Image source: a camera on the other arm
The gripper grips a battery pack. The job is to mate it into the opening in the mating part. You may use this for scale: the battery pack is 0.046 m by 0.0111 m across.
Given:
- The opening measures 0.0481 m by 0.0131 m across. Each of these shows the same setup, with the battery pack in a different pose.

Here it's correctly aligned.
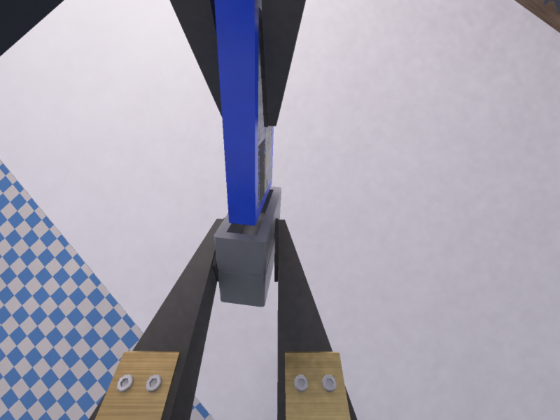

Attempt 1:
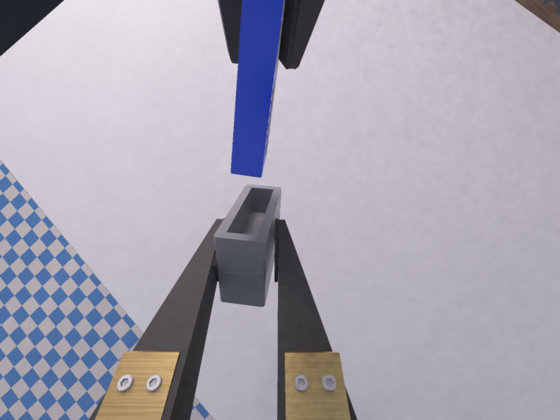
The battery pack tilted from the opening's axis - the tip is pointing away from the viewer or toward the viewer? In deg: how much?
Toward, 4 deg
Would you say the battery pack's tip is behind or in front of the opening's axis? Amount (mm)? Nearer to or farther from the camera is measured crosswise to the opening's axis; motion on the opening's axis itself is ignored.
In front, 2.7 mm
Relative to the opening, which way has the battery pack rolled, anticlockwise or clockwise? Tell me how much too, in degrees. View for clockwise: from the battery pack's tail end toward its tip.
Anticlockwise, 7 deg
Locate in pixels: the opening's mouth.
(254, 207)
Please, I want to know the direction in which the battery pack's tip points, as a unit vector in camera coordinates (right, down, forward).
[-0.15, 0.90, 0.40]

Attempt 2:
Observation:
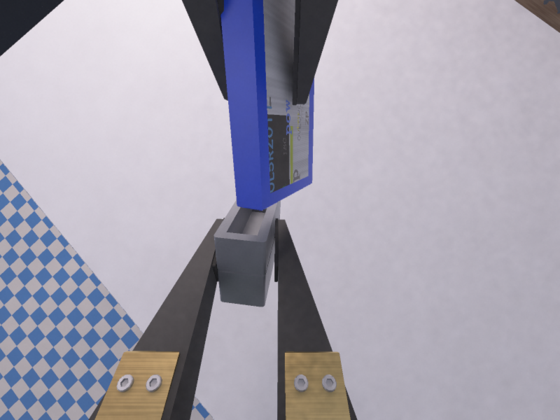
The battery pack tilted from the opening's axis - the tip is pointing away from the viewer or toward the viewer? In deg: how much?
Toward, 10 deg
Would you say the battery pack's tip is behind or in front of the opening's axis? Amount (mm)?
In front, 12.0 mm
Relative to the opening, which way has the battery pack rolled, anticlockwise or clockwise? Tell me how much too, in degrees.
Clockwise, 22 deg
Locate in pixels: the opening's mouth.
(254, 207)
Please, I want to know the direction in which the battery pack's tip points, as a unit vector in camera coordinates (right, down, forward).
[0.02, 0.95, 0.32]

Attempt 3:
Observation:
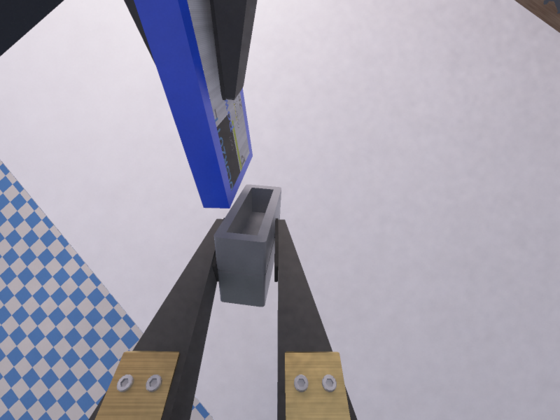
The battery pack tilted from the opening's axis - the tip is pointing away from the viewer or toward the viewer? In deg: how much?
Away, 9 deg
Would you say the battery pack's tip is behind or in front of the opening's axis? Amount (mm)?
Behind, 3.3 mm
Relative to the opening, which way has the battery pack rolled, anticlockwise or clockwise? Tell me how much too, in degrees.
0 deg
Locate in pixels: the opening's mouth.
(254, 207)
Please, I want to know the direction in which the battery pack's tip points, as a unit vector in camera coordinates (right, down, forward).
[0.07, 0.78, 0.63]

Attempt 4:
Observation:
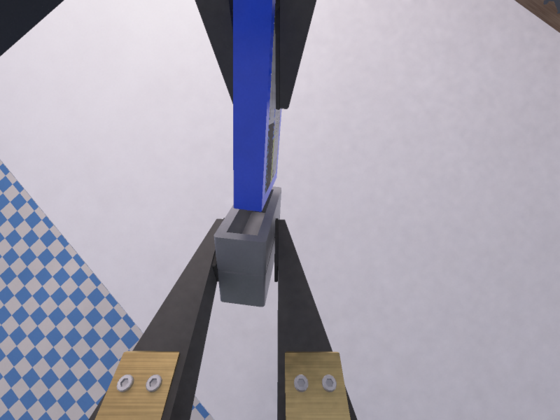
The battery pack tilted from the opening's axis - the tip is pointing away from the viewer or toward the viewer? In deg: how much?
Toward, 4 deg
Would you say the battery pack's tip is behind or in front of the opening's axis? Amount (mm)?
In front, 2.8 mm
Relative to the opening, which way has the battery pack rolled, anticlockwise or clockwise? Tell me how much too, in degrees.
0 deg
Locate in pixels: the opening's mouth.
(254, 207)
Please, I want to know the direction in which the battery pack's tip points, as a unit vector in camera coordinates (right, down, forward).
[-0.08, 0.91, 0.41]

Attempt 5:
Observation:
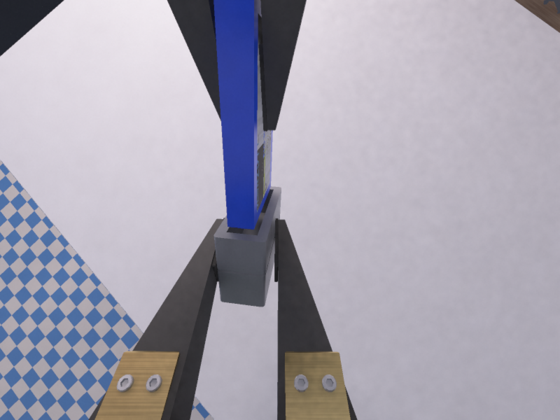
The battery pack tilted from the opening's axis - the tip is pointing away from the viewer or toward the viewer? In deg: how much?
0 deg
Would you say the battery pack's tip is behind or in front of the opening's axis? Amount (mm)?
In front, 0.6 mm
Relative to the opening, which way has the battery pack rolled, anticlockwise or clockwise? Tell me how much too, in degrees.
0 deg
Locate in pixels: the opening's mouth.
(254, 207)
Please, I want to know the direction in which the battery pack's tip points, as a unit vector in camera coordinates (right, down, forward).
[-0.05, 0.88, 0.47]

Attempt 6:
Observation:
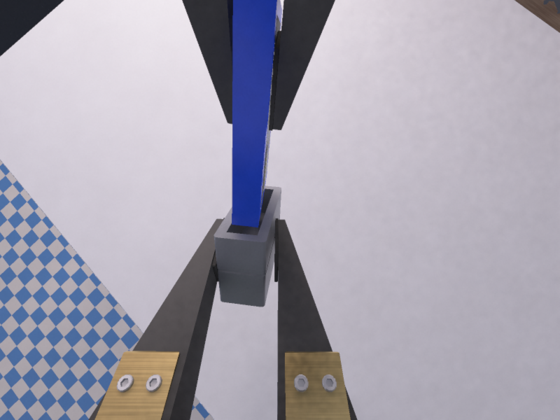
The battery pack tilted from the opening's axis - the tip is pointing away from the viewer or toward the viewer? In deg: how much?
Away, 6 deg
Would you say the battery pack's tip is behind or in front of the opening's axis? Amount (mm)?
Behind, 2.2 mm
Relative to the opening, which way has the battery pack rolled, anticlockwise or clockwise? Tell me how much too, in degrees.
Anticlockwise, 5 deg
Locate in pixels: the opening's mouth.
(254, 207)
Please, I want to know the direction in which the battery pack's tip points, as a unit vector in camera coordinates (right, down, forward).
[-0.12, 0.82, 0.56]
